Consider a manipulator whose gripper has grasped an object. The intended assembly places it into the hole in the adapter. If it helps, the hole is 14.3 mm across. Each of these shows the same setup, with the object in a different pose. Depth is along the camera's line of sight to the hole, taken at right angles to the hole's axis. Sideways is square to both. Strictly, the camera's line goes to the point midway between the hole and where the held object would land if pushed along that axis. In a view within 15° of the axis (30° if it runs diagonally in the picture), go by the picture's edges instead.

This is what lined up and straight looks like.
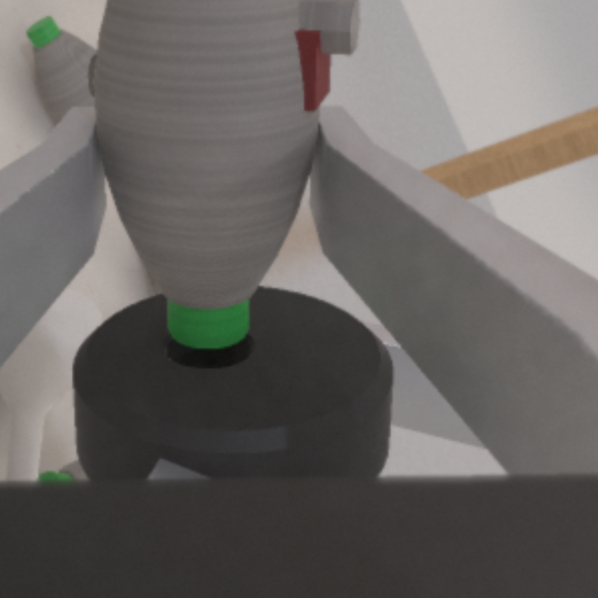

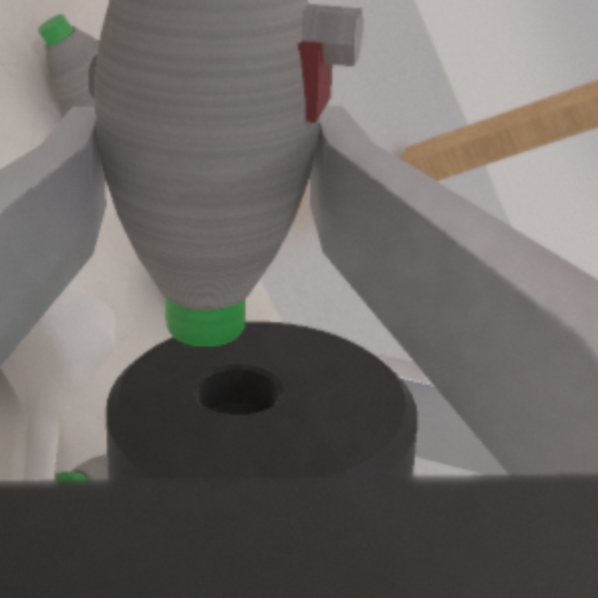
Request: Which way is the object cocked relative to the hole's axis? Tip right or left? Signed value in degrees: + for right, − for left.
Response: -1
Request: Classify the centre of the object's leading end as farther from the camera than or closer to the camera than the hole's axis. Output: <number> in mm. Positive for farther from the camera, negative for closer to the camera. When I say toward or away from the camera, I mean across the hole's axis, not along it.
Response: 0
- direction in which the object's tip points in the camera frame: [-0.02, 0.92, 0.38]

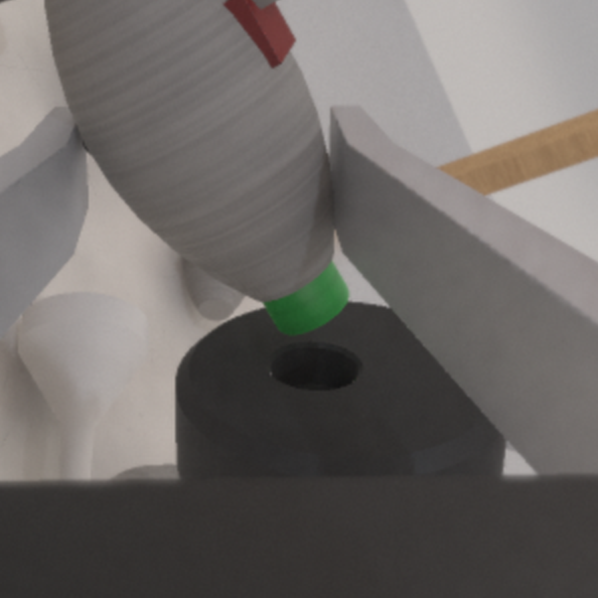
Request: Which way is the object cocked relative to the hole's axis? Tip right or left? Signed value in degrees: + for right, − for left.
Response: 30
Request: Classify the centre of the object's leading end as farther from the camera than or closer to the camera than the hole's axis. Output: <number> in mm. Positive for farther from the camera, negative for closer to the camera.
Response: 5
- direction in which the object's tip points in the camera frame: [0.50, 0.84, 0.24]

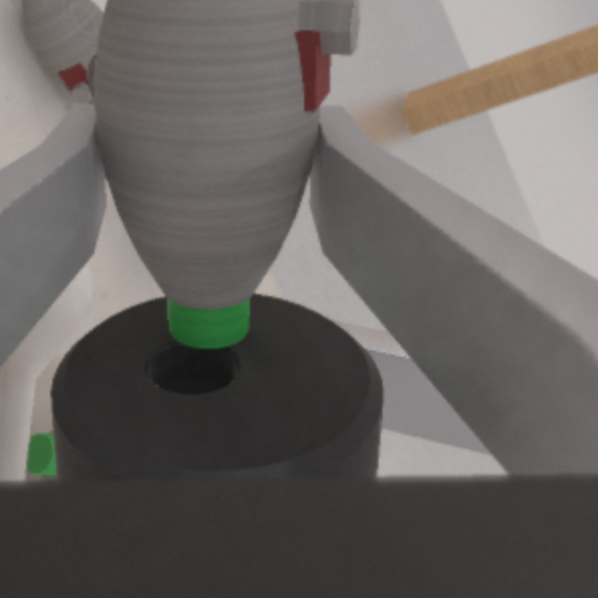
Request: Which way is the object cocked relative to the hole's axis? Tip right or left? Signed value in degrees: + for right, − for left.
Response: 0
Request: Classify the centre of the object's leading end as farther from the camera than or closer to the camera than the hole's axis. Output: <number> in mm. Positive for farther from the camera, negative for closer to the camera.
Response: 7
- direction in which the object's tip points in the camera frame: [0.00, 0.95, 0.32]

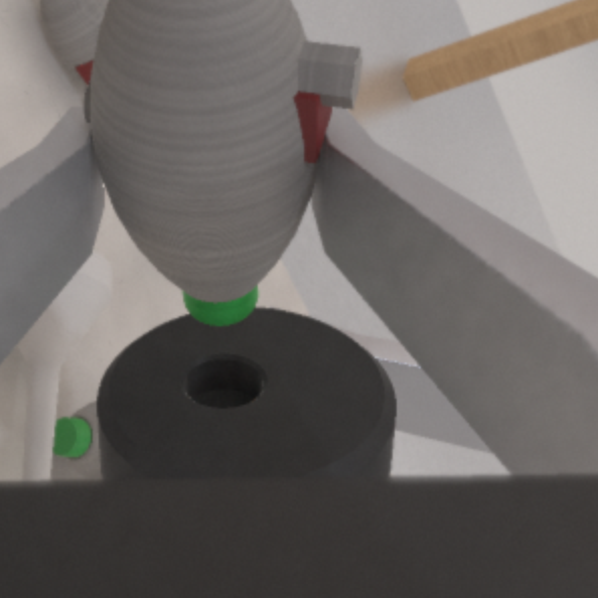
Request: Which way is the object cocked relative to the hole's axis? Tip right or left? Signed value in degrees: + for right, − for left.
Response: 3
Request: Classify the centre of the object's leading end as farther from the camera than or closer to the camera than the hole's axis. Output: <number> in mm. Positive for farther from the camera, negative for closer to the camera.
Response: 5
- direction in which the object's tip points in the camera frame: [0.05, 0.74, 0.67]

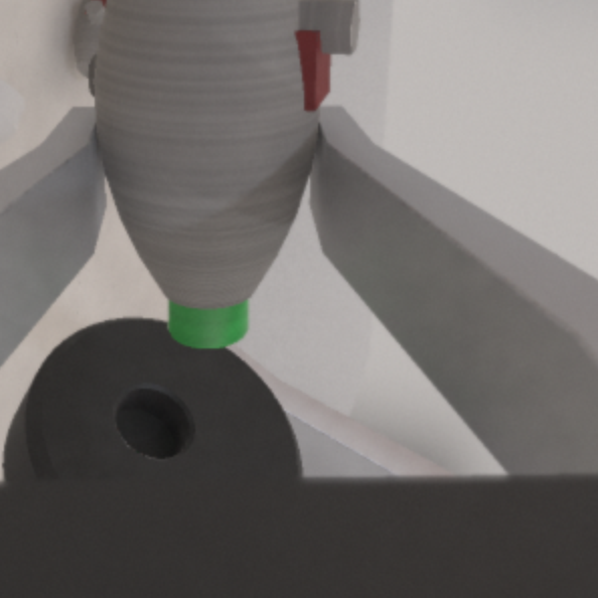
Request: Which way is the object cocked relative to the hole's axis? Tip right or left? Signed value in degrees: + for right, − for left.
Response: 30
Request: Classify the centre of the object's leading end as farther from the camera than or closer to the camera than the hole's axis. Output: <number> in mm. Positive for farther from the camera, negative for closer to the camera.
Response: 3
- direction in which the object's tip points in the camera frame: [0.00, 0.95, 0.32]

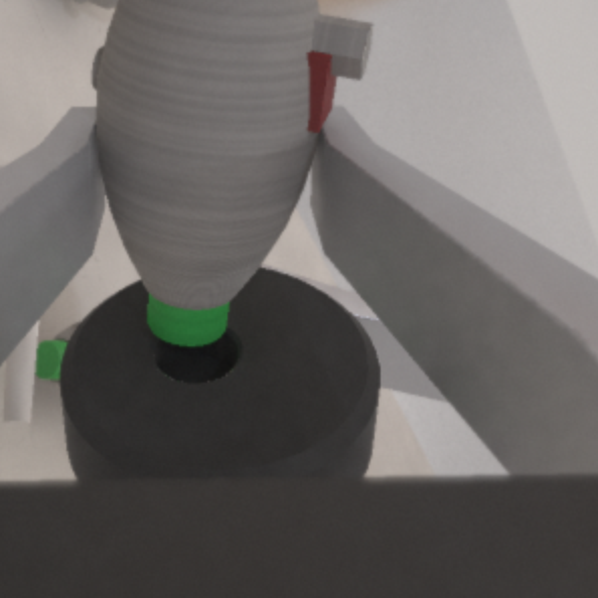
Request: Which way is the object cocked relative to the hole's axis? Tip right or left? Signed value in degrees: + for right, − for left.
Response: -6
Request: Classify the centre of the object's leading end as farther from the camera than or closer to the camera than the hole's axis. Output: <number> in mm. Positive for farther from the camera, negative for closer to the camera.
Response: 4
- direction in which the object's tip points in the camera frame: [-0.11, 0.92, 0.39]

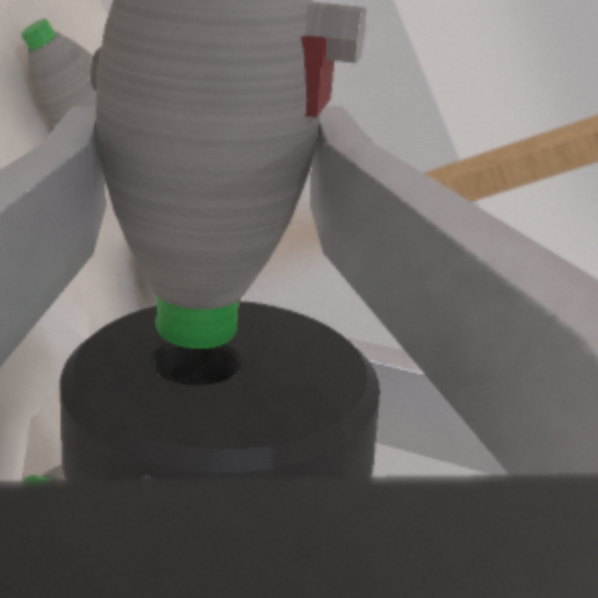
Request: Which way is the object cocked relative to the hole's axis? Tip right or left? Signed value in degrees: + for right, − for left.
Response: -2
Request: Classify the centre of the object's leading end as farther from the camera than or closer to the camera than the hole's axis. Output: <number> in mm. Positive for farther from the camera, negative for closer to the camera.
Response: 0
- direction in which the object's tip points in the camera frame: [-0.06, 0.95, 0.31]
